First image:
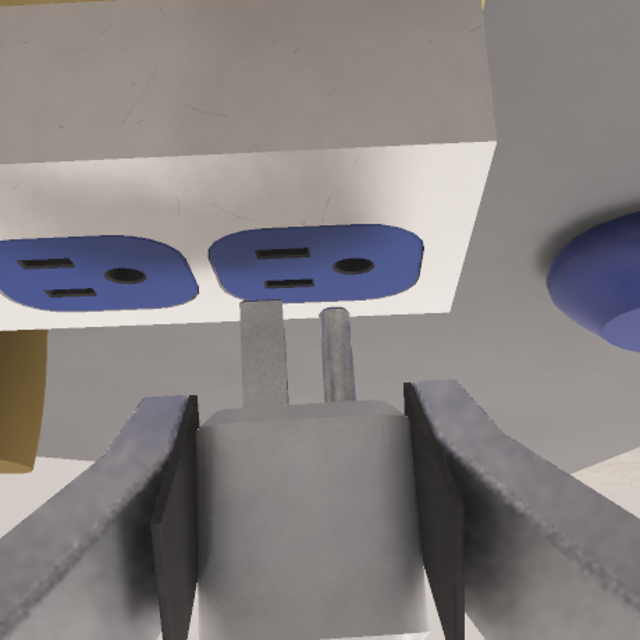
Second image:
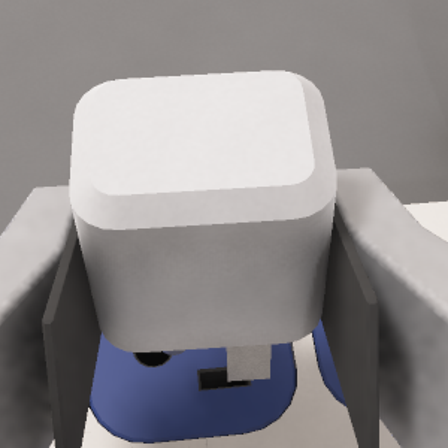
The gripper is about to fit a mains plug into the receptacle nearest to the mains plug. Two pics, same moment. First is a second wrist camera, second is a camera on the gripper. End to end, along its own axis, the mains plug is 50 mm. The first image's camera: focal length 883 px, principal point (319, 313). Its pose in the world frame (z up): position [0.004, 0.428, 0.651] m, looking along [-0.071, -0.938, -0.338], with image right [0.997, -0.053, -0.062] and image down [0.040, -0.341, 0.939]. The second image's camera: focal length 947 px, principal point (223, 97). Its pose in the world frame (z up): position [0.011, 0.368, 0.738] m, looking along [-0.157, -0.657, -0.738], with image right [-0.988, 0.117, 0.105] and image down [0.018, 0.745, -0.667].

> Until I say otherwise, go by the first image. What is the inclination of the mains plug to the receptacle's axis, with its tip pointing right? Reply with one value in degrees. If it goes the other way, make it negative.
-2
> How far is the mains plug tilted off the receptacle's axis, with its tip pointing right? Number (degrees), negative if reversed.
-2
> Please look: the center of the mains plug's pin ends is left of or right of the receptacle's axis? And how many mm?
4 mm left
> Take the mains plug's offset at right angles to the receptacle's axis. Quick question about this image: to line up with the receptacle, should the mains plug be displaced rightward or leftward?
It should be displaced rightward.
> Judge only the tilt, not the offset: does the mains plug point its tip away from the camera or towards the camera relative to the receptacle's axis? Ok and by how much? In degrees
1 deg towards
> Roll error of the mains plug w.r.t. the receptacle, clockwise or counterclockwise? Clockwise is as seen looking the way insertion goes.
clockwise
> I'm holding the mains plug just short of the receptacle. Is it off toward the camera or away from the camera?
It's off toward the camera.
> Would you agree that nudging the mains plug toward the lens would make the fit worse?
Yes
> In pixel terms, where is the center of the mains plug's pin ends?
(296, 312)
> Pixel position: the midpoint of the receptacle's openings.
(317, 268)
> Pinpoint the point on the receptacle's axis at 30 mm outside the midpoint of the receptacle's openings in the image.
(322, 450)
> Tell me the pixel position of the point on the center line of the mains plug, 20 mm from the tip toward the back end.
(303, 440)
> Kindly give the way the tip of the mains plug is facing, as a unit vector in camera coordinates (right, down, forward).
[-0.06, -0.94, 0.33]
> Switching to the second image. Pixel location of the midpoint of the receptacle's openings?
(189, 344)
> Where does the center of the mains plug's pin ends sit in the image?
(212, 340)
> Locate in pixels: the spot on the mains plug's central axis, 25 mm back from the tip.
(207, 250)
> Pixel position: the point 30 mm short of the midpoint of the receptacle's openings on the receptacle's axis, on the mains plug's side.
(186, 244)
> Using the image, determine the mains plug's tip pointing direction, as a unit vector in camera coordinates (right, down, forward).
[0.02, 0.67, 0.74]
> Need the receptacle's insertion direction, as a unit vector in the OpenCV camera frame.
[-0.02, 0.66, 0.75]
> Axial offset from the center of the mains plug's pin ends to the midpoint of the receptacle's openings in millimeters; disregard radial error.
9 mm
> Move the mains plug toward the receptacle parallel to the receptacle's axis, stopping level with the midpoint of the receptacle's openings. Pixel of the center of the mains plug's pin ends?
(211, 367)
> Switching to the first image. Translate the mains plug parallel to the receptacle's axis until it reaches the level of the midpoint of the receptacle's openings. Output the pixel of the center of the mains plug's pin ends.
(295, 258)
